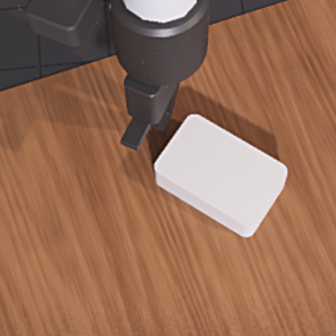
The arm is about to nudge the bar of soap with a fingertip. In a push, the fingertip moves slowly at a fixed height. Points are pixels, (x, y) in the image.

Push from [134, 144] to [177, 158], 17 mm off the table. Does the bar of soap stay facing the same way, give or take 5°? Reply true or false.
true
